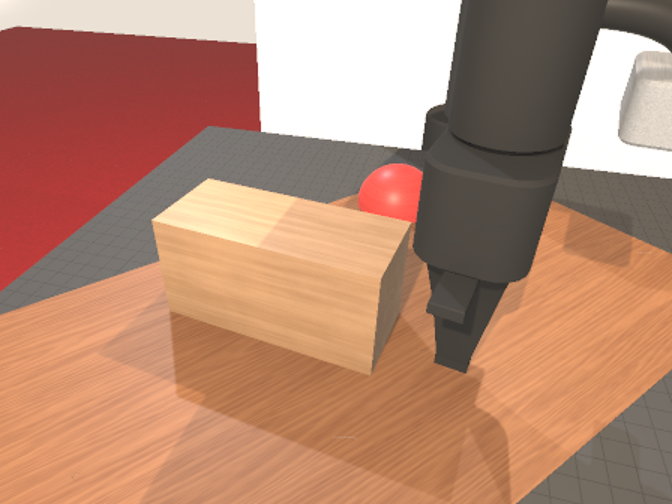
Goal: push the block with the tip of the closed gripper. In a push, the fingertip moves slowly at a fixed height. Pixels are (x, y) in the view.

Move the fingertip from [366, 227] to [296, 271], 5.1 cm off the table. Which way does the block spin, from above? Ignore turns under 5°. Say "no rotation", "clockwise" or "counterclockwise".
clockwise
